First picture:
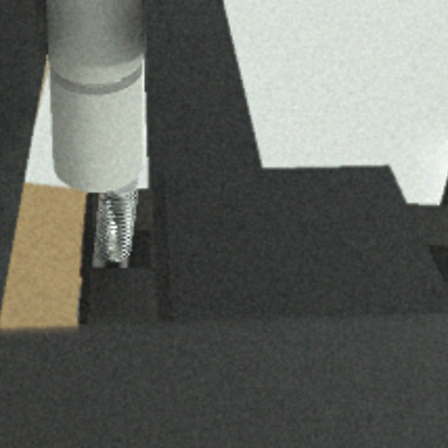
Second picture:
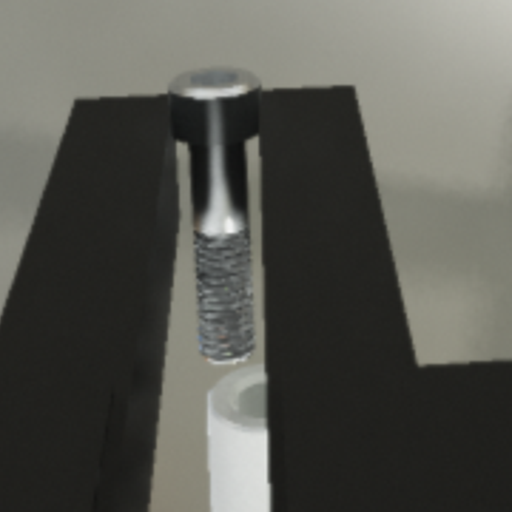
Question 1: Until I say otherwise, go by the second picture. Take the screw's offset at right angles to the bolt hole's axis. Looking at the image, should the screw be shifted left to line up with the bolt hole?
No
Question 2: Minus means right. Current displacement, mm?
4.3 mm
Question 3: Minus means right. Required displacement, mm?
-4.3 mm
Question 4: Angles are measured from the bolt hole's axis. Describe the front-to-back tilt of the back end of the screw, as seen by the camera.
Leaning away from the camera
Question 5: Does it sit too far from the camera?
No.
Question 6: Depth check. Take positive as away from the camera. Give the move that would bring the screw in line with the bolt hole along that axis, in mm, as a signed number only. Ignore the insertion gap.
+3.1
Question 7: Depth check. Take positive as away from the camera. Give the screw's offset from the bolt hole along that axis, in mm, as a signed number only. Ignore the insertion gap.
-3.1
